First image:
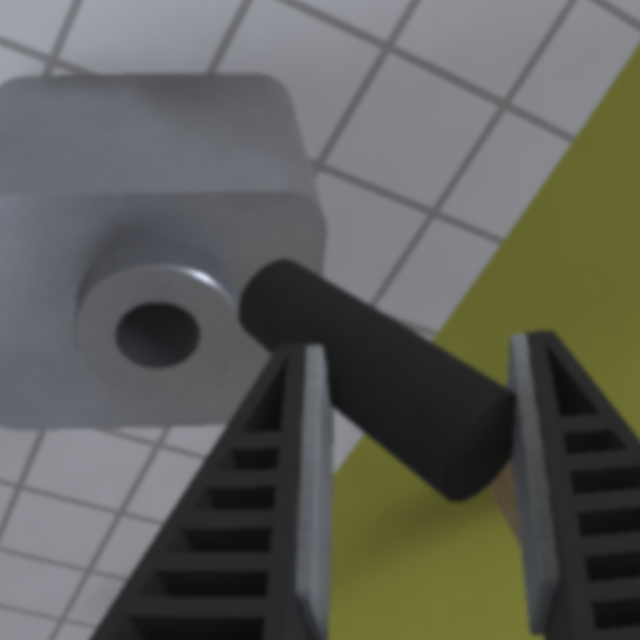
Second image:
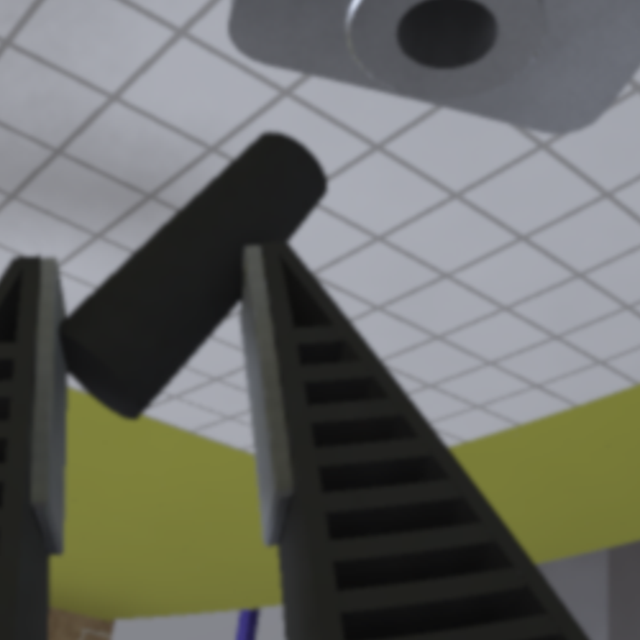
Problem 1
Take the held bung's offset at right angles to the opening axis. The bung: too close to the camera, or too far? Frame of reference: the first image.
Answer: Too close
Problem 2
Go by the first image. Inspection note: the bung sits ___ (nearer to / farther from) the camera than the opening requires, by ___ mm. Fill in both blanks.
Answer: Nearer to, 16.0 mm
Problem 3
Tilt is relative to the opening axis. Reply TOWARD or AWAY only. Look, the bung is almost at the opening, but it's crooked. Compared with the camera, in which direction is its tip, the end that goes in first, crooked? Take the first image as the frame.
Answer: AWAY
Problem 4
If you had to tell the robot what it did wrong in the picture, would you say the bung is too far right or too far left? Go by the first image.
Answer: I'd say it's too far right.
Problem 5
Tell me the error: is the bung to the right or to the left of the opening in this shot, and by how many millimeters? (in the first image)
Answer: To the right, 17.2 millimeters
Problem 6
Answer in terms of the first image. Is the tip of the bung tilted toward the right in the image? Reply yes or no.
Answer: no
